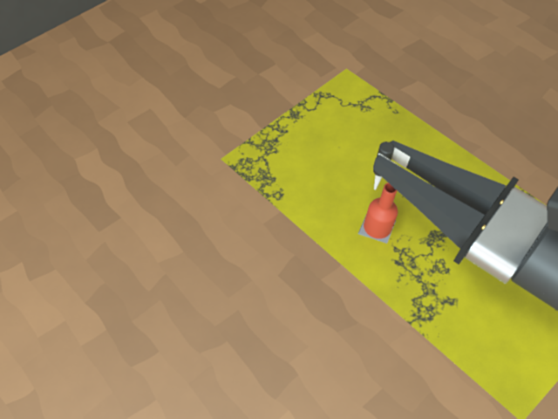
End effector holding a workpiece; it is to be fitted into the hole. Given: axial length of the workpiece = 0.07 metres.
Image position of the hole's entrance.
(390, 188)
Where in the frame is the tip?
(375, 188)
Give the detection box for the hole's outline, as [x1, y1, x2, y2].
[385, 183, 396, 192]
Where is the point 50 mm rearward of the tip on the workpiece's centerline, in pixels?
(383, 159)
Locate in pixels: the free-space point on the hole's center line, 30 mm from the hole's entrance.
(396, 171)
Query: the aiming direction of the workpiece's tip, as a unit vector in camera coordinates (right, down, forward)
[-0.04, 0.54, 0.84]
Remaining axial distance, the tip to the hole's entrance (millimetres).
5.1 mm
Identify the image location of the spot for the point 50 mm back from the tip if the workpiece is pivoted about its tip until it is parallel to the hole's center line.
(383, 160)
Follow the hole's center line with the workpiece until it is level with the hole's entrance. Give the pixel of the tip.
(374, 191)
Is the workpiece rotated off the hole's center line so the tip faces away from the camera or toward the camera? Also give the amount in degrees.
Toward, 0.2 degrees
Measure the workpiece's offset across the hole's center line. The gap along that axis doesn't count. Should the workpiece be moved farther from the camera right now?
Yes
